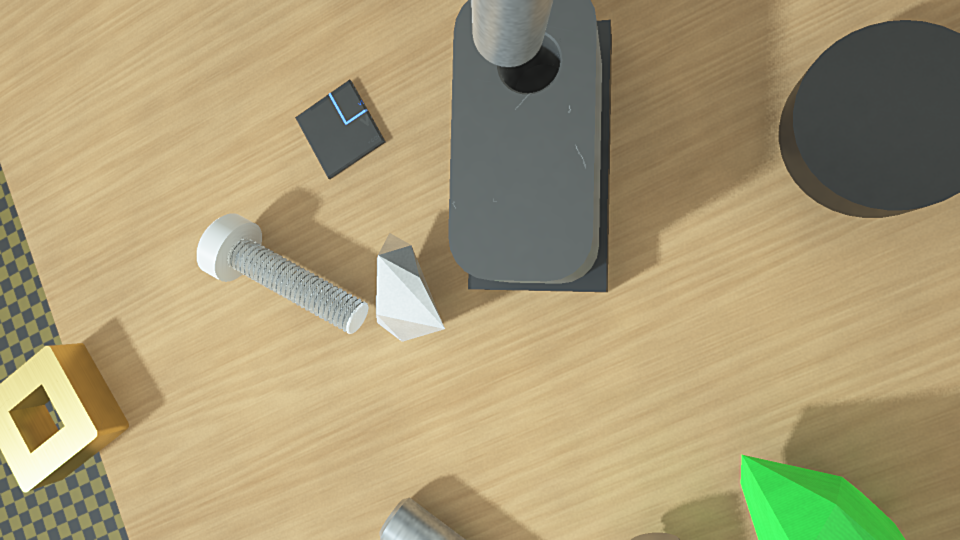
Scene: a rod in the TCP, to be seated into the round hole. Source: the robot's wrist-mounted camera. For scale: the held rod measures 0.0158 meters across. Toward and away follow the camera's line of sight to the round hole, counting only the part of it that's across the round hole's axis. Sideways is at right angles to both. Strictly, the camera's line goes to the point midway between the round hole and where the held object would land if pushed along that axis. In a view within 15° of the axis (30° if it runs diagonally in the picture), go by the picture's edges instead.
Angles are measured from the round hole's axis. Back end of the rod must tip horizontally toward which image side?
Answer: Left
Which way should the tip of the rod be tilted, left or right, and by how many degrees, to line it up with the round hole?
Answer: Right, 12 degrees
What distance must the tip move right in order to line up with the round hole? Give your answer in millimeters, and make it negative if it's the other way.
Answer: 1.8
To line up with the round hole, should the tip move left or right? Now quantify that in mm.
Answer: 1.8 mm right
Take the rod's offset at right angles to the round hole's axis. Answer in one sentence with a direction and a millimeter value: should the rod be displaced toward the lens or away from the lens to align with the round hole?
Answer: It should be displaced 1.7 mm away from the lens.
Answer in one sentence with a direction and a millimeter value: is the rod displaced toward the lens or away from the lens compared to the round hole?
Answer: It is displaced 1.7 mm toward the lens.
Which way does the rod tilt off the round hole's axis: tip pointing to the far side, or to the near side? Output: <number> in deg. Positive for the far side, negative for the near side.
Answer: 6
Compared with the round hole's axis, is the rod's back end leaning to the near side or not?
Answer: Yes
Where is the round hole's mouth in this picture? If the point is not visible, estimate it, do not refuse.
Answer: (529, 62)
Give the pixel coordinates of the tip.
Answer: (508, 33)
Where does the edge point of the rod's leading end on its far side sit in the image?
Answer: (496, 7)
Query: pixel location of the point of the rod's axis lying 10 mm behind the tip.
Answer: (510, 15)
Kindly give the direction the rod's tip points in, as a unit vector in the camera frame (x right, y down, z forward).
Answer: [0.00, 0.02, 1.00]
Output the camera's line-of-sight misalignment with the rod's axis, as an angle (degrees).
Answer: 22
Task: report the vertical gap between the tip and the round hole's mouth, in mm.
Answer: 24.2
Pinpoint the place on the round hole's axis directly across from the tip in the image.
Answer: (512, 23)
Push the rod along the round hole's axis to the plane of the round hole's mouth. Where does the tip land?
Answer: (525, 71)
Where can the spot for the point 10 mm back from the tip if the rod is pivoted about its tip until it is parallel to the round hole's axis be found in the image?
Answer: (499, 14)
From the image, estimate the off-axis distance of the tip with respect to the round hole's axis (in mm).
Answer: 2.5
